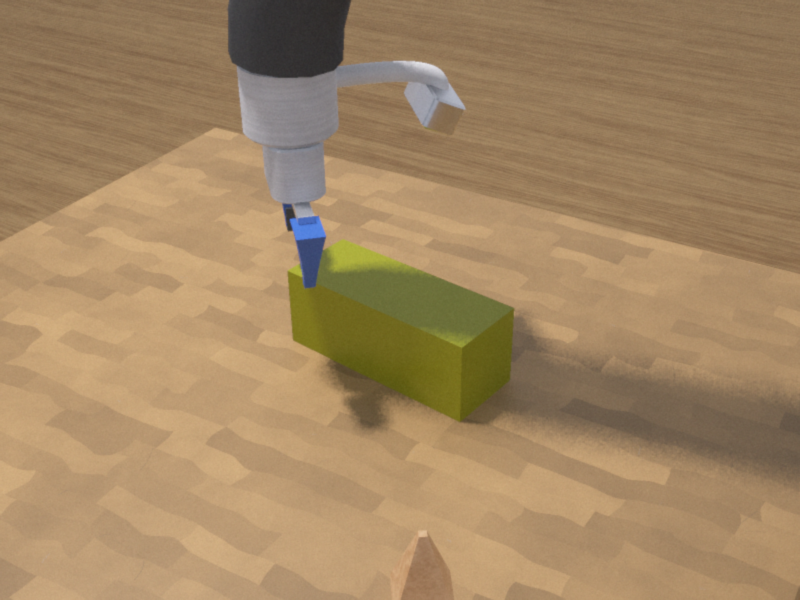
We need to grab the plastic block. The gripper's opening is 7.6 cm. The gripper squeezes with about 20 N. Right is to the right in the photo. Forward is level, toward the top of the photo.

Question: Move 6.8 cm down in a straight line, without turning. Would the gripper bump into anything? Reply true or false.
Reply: true
